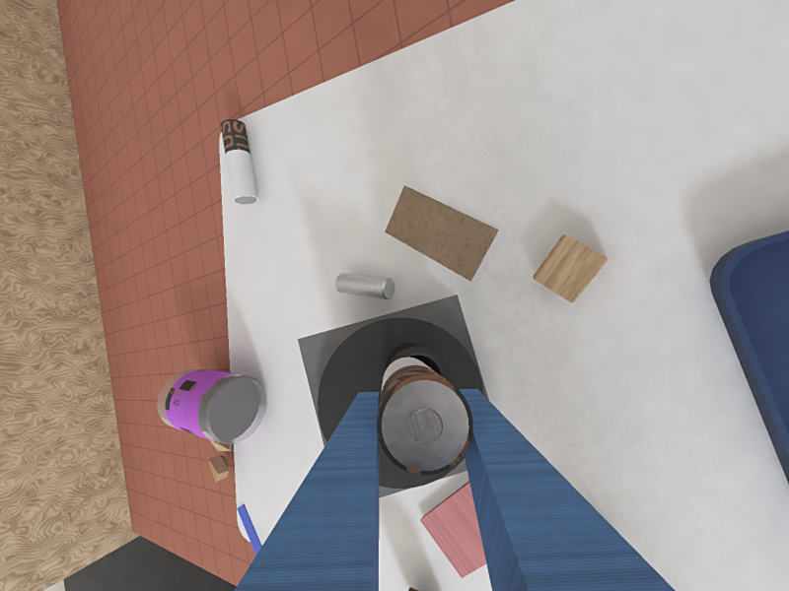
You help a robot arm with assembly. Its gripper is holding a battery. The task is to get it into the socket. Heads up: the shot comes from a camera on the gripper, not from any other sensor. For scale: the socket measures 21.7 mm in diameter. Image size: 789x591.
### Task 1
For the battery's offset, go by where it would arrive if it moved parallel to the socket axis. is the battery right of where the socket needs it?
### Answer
no
